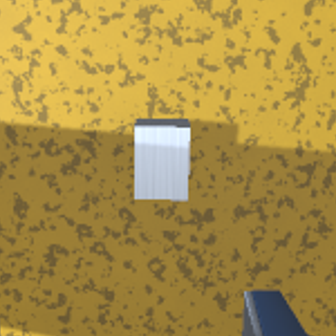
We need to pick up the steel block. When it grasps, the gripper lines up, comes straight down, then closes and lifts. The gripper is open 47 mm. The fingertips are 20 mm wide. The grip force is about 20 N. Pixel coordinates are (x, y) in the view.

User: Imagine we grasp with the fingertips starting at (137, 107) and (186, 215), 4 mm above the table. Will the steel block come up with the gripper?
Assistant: Yes
